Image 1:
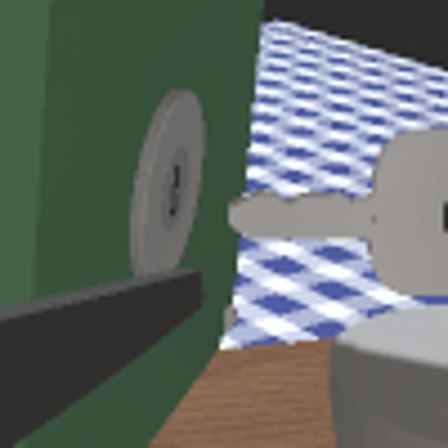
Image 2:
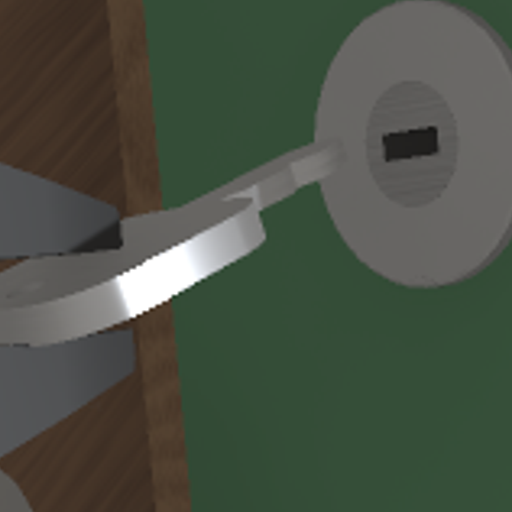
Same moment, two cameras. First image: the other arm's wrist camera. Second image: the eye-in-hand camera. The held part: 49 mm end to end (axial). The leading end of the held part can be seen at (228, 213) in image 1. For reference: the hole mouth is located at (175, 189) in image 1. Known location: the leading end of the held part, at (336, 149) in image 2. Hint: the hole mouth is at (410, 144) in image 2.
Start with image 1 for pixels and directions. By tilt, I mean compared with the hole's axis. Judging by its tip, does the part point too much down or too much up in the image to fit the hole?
down
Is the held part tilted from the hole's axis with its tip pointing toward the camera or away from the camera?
toward
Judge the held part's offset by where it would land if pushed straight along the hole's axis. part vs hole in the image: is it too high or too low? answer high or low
low
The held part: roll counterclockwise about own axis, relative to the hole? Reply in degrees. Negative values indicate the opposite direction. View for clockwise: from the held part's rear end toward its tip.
1
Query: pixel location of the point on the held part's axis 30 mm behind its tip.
(420, 213)
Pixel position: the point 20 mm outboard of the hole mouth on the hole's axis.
(300, 210)
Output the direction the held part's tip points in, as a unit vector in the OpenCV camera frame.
[-1.00, -0.01, -0.02]
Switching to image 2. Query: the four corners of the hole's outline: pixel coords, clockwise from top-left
(382, 134), (436, 125), (439, 153), (385, 162)
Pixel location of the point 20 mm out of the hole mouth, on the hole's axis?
(270, 150)
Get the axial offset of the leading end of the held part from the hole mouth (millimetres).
8.8 mm
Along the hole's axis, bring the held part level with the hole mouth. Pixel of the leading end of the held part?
(395, 146)
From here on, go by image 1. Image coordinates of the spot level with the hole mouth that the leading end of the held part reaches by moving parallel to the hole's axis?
(174, 203)
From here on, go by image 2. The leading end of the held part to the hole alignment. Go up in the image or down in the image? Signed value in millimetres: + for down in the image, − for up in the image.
-0.2
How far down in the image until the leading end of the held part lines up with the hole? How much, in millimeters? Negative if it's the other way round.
-0.2
